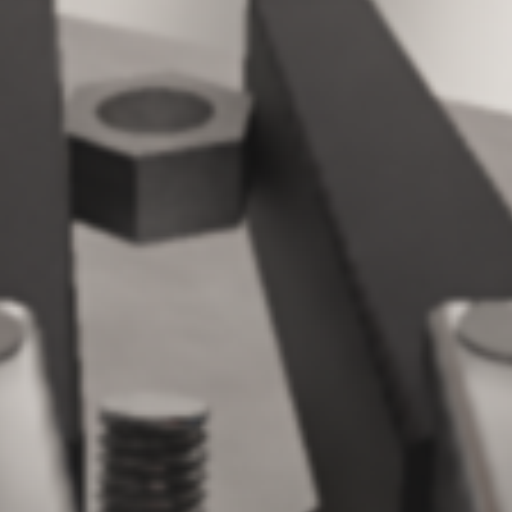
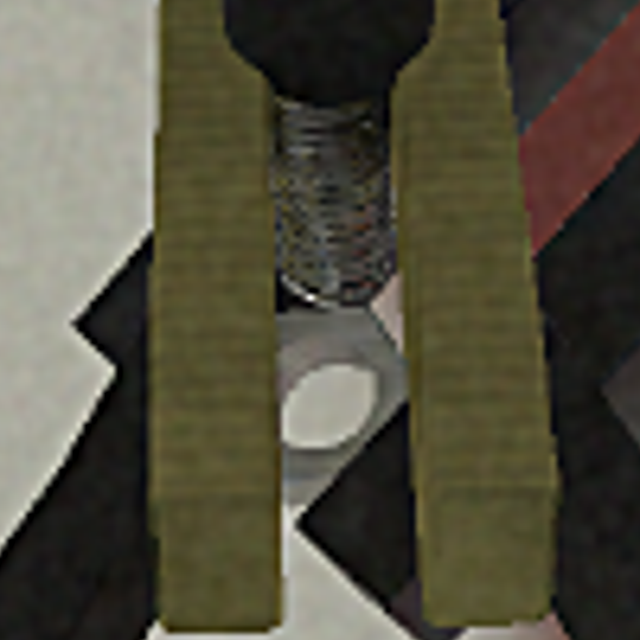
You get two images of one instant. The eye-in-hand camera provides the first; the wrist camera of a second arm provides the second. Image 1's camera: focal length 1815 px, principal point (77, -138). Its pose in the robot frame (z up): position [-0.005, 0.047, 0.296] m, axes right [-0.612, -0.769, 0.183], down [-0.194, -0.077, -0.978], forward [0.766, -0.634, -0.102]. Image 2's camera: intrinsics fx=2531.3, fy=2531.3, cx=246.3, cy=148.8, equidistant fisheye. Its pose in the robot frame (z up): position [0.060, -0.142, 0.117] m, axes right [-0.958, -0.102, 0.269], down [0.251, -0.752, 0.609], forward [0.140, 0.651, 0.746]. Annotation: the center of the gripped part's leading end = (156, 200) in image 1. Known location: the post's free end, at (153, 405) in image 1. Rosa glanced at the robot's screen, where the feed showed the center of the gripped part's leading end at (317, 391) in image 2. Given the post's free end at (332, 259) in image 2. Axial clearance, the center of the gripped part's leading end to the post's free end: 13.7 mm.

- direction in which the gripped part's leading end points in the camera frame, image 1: [0.03, 0.96, 0.27]
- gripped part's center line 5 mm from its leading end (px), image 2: (331, 412)
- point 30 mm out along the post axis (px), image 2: (335, 504)
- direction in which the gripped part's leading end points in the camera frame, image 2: [-0.23, -0.39, -0.89]
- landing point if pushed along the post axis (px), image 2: (314, 271)
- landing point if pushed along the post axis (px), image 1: (150, 400)
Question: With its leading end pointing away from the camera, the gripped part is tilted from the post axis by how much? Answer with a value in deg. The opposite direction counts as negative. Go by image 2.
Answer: -17
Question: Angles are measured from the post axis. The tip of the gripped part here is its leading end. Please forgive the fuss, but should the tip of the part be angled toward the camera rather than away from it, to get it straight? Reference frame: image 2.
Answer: No
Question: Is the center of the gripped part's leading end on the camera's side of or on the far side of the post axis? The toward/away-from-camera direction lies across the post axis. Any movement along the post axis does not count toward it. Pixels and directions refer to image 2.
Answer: camera's side
